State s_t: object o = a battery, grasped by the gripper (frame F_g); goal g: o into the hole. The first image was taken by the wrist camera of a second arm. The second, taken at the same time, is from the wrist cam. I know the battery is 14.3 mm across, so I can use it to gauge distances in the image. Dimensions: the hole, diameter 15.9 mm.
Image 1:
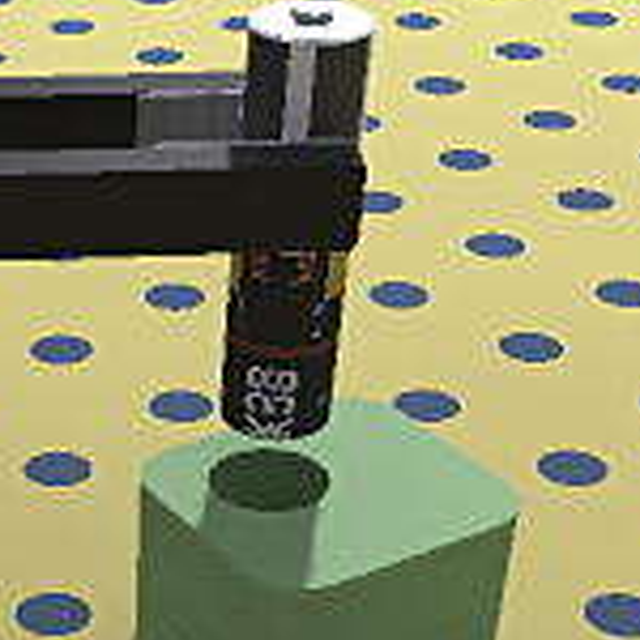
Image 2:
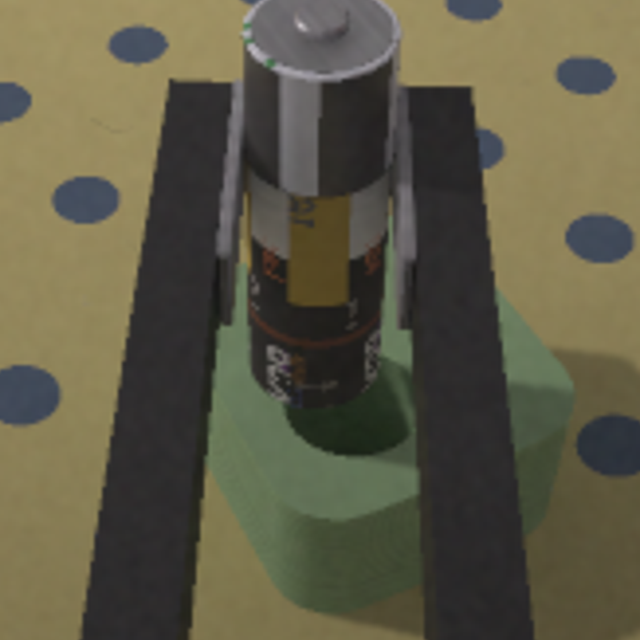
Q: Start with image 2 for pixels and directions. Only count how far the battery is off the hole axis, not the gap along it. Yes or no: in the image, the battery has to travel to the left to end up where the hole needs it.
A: No
